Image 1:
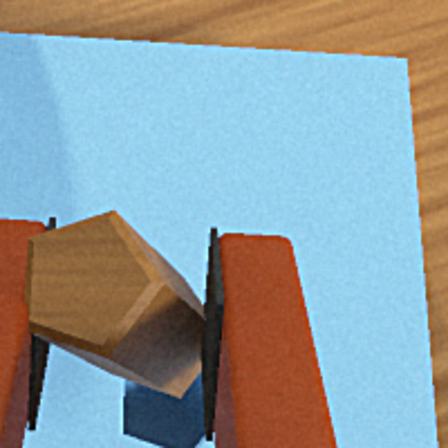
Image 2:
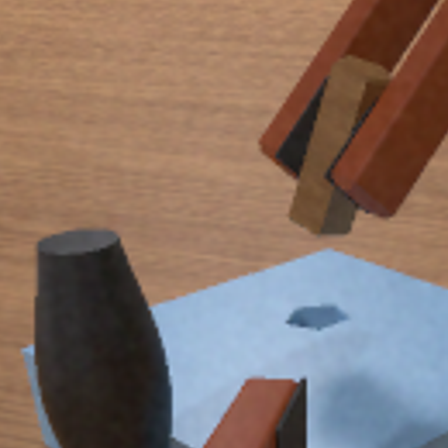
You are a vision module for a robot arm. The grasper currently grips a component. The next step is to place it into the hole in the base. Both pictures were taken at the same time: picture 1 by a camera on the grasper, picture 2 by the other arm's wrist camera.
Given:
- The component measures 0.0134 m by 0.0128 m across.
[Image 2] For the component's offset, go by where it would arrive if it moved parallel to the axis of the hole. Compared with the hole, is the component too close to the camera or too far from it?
Too close

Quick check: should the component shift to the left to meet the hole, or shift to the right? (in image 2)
It should shift to the left.

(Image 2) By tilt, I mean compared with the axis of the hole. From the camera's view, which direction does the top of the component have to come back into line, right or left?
Left

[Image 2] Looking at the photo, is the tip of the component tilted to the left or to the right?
To the left.

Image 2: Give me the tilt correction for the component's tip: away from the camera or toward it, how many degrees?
Toward the camera, 8°

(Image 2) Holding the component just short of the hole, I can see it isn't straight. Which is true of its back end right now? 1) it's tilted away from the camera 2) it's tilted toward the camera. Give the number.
2

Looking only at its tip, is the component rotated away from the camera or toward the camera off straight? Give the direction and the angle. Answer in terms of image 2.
Away from the camera, 8°

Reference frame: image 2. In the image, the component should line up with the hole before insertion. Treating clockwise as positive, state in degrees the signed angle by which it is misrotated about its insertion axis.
+3°

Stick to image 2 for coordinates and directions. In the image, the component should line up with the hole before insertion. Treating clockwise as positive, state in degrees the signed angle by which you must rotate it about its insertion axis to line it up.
-3°
